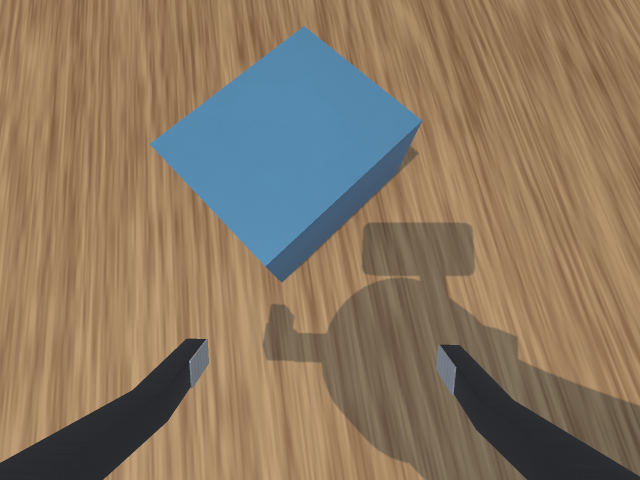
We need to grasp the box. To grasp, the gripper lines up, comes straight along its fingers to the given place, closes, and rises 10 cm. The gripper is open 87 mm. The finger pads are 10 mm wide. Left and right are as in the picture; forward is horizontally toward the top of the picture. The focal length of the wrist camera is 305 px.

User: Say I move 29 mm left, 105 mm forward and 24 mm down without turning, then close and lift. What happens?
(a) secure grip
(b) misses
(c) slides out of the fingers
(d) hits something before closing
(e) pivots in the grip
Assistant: d
